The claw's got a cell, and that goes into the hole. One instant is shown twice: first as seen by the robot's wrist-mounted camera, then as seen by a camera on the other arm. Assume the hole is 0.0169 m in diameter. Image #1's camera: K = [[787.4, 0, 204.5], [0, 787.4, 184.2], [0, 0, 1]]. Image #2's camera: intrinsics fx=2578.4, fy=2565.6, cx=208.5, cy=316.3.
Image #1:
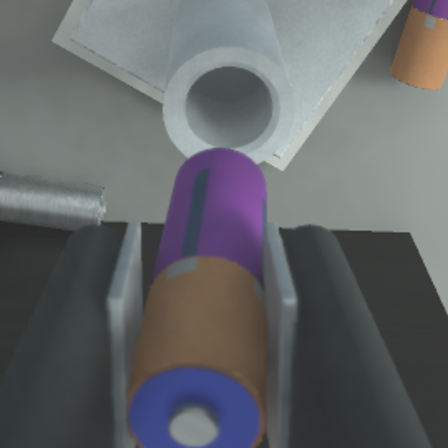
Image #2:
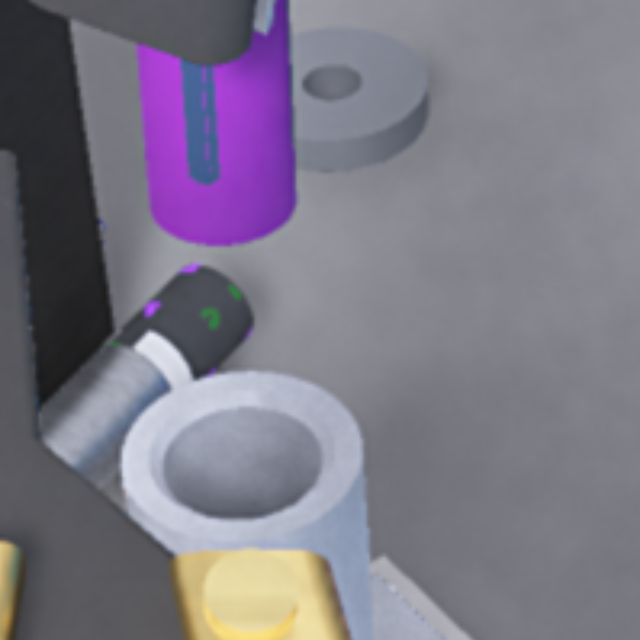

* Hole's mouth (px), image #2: (241, 453)
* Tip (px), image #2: (223, 205)
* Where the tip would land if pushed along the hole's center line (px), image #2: (247, 439)
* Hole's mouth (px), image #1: (228, 111)
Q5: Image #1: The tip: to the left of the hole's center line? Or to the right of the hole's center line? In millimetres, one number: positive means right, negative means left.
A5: -2.2
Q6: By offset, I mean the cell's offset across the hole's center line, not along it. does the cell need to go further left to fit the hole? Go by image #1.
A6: no
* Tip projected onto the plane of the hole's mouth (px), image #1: (217, 112)
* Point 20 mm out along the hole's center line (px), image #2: (226, 311)
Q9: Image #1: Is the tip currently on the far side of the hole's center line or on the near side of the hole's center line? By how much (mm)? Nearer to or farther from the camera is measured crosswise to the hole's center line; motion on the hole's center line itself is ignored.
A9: 0.1 mm to the far side
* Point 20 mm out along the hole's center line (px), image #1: (232, 155)
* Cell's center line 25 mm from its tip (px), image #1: (210, 278)
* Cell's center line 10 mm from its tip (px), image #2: (218, 119)
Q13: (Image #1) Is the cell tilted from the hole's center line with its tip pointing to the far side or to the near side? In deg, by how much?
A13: 0°
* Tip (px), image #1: (220, 188)
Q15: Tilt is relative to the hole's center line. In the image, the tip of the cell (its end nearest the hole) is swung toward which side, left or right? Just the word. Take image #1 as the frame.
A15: right
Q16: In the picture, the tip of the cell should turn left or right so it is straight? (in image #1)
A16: left
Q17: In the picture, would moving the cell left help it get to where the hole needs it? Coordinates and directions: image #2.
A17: Yes
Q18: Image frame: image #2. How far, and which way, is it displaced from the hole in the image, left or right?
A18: 0.8 mm right
